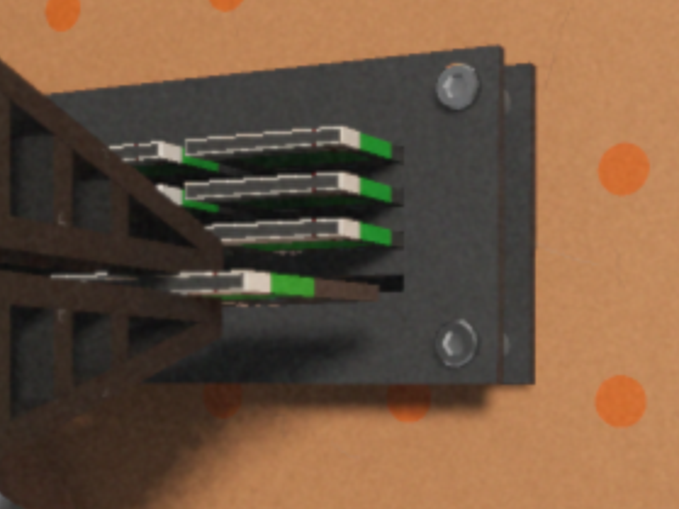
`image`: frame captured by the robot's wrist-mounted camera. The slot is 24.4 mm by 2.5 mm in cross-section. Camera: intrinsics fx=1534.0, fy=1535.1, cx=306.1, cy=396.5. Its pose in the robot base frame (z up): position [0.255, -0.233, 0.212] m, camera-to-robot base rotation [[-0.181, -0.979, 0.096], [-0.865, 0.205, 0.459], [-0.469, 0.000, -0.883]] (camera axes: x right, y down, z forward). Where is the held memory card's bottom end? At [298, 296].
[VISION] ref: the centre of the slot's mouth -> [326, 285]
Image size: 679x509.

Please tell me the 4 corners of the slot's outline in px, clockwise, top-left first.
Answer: [253, 278], [403, 273], [403, 291], [253, 296]
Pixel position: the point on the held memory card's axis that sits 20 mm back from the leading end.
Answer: [215, 289]
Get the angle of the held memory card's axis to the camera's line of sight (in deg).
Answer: 31
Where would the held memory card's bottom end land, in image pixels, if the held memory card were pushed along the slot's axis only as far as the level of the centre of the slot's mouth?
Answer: [358, 303]
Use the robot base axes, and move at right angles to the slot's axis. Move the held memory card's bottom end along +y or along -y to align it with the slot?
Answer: +y
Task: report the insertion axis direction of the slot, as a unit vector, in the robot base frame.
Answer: [0.00, 0.00, -1.00]
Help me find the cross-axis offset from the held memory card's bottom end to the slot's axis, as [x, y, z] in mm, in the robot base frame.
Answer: [3.8, 4.4, 0.0]
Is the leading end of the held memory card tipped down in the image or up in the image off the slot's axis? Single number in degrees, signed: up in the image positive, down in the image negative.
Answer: 1
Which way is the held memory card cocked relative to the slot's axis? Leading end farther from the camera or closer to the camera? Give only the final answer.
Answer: closer
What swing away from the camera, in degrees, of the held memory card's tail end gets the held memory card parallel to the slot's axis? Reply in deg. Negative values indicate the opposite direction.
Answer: -2
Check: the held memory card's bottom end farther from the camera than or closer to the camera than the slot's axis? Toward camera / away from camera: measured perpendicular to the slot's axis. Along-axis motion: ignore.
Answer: closer
